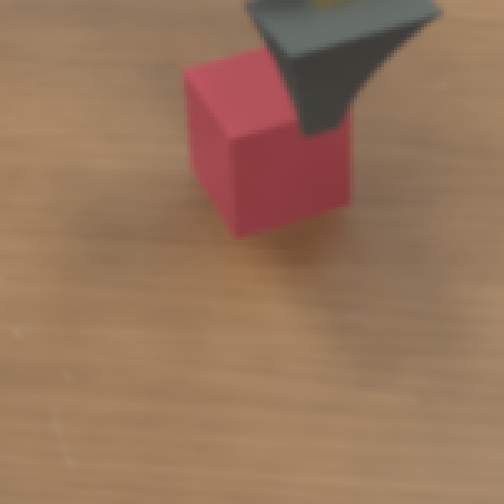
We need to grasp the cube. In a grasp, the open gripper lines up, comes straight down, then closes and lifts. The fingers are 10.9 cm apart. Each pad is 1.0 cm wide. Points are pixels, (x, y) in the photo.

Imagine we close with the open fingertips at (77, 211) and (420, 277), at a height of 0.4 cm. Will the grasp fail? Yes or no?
Yes
